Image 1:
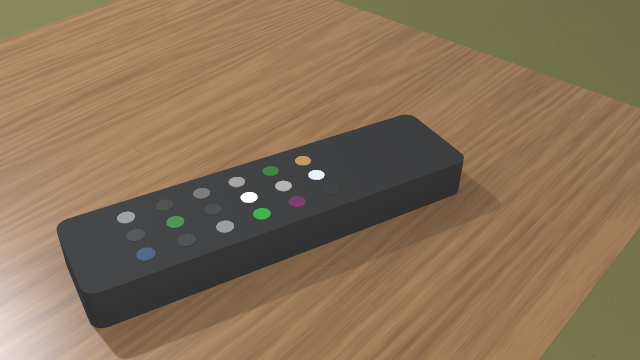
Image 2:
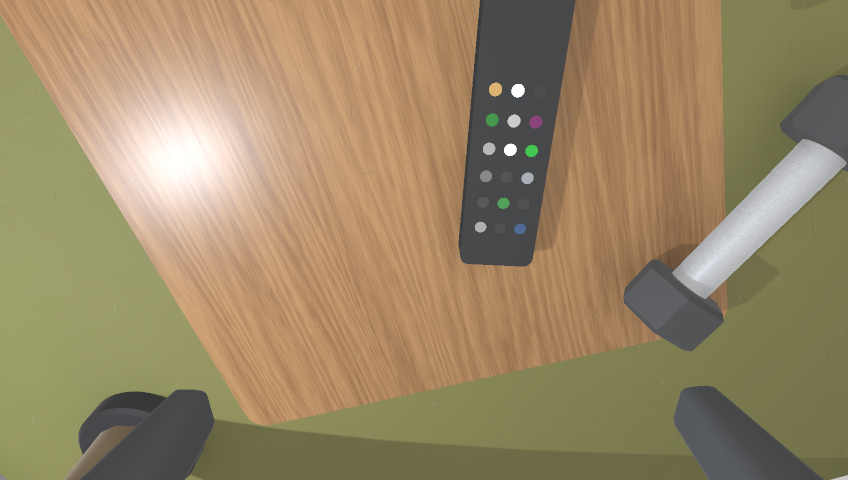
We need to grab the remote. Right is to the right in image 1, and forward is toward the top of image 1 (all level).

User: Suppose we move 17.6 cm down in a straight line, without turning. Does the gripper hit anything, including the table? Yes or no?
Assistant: No
